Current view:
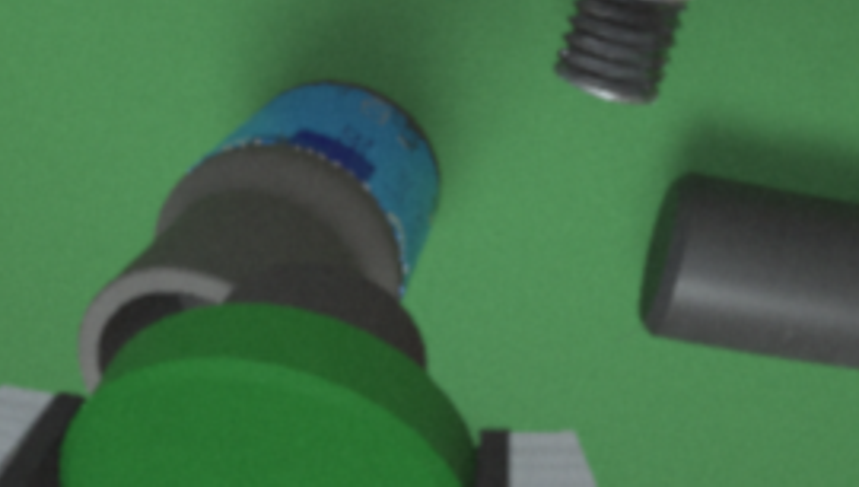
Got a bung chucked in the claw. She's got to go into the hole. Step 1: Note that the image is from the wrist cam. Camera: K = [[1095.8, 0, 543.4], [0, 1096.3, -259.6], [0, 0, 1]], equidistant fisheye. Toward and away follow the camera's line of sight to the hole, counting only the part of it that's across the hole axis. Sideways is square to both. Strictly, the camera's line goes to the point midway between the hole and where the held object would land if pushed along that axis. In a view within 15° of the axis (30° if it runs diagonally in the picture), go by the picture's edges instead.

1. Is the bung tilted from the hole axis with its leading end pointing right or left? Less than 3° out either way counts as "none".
left

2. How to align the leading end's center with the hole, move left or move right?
left

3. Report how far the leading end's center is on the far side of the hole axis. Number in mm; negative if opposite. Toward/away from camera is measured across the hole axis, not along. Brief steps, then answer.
Leading end at (318, 354), hole at (191, 381)
Gap along the axis ≈ 12.5 mm
Pushed straight in, it lands at (347, 300)
Its miss has a component of 150.8 px toward the camera
Scale that way ≈ 7.42 px/mm
Offset = 150.8 / 7.42 = 20.3 mm
=> -20.3
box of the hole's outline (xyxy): [96, 290, 290, 465]
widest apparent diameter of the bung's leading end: 219 px
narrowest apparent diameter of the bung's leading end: 170 px
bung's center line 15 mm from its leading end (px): (288, 446)
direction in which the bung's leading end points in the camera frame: [-0.02, -0.01, 1.00]
